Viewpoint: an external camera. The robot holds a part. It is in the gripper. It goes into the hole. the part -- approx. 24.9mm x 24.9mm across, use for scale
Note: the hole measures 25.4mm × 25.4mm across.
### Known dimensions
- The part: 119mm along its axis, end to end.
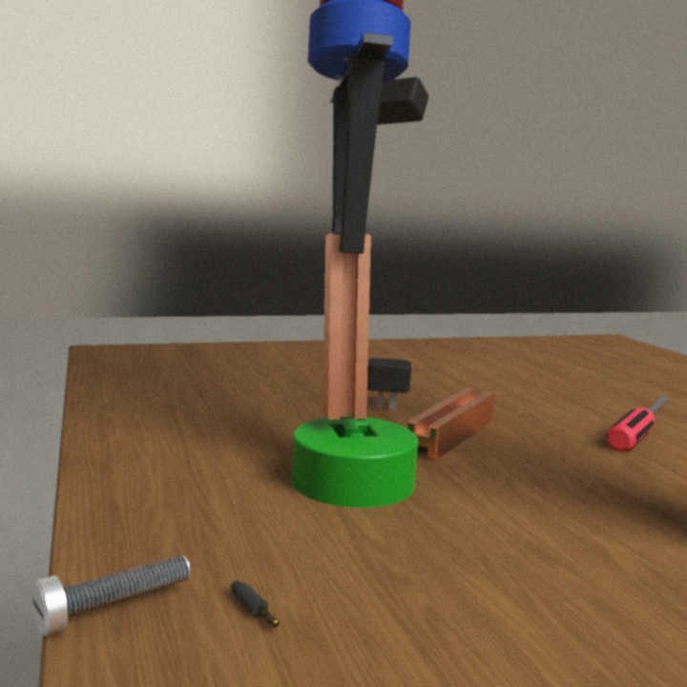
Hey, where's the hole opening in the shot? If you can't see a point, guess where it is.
(354, 430)
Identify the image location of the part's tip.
(343, 417)
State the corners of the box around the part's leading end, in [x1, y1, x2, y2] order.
[325, 413, 363, 420]
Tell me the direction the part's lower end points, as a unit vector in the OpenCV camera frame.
[-0.02, 1.00, 0.09]
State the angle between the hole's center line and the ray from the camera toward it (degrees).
72°
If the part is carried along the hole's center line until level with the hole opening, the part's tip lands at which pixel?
(343, 428)
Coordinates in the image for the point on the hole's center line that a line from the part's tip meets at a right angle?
(354, 418)
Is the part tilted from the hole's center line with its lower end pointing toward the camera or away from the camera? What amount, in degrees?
toward, 7°
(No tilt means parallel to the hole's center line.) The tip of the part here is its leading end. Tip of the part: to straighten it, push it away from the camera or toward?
Away
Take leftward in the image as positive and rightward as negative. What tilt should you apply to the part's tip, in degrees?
2°
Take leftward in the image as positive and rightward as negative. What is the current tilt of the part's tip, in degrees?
-2°
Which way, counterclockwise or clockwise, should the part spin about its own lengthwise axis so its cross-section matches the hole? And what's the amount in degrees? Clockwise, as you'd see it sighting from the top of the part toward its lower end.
counterclockwise, 4°
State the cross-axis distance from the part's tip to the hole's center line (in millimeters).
7.2 mm
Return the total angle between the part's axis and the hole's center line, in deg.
7°
